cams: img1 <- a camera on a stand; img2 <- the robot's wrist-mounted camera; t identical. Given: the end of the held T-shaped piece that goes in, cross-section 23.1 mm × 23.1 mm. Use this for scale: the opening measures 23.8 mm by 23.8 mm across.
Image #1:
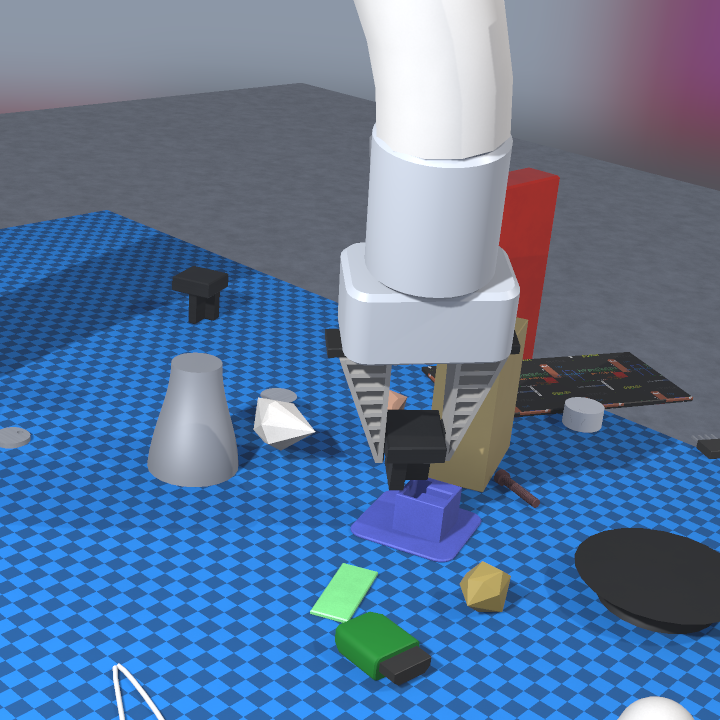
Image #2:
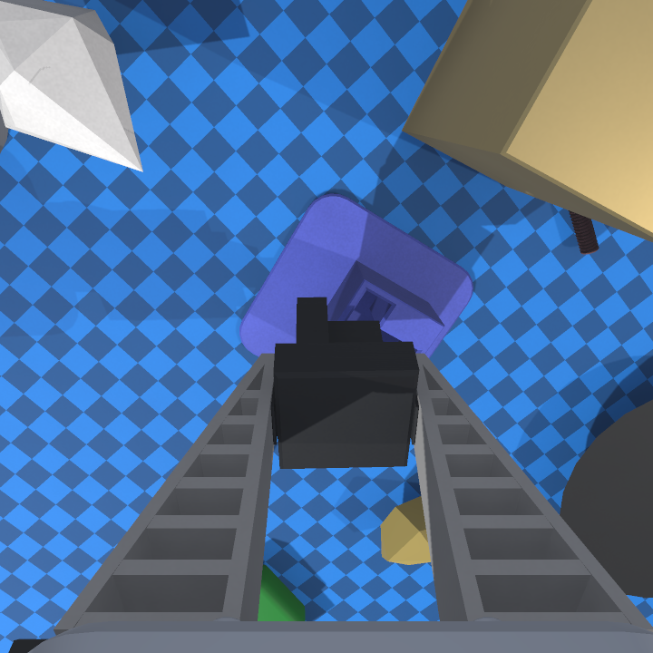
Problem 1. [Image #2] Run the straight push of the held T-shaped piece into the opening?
No. Tilt the held T-shaped piece's rear end 6° right and 15° to the near side, pivoting on its tip. Twist it 32° clockwise, as seen from its rear end. Move the held T-shaped piece 10 mm right and 10 mm to the far side. Then guide it straight in.
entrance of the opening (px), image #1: (429, 490)
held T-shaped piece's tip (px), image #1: (406, 477)
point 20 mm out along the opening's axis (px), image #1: (433, 459)
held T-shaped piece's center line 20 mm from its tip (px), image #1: (410, 452)
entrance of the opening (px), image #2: (378, 343)
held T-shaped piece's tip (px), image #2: (338, 327)
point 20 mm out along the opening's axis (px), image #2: (389, 371)
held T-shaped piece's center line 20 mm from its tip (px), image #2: (341, 373)
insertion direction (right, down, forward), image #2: [-0.06, -0.35, 0.94]
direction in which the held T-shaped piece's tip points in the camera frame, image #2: [-0.03, -0.60, 0.80]
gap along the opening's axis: 4 mm
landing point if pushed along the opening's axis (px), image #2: (337, 322)
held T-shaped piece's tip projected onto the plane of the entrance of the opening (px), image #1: (405, 484)

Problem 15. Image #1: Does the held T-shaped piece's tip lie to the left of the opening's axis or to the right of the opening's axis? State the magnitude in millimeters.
left, 14 mm

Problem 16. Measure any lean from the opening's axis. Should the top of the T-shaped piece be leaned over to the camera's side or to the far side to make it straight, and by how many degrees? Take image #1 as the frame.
To the far side, 16 degrees.

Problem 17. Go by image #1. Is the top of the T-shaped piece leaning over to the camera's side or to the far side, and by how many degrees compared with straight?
To the camera's side, 16 degrees.

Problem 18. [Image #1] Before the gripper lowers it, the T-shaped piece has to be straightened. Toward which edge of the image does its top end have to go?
Left

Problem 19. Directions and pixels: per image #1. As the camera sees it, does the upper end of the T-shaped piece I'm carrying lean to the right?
Yes
